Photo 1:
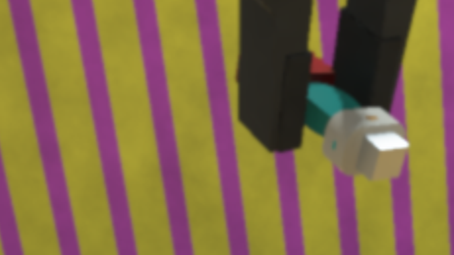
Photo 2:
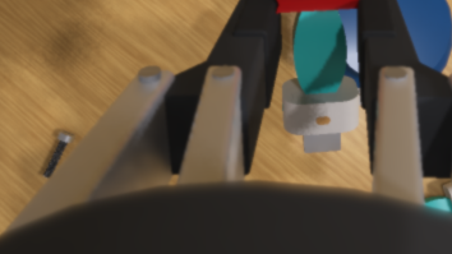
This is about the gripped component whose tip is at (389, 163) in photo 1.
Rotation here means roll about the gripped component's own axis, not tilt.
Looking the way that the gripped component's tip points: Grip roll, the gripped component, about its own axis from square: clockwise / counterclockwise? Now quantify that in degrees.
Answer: 7.8° counterclockwise
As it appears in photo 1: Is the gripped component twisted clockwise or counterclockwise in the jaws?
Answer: Clockwise
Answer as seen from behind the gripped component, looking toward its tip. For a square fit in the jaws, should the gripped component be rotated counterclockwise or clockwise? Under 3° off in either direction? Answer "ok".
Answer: Clockwise
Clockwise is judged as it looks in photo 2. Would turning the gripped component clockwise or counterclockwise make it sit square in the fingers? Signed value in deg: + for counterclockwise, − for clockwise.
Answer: -7.8
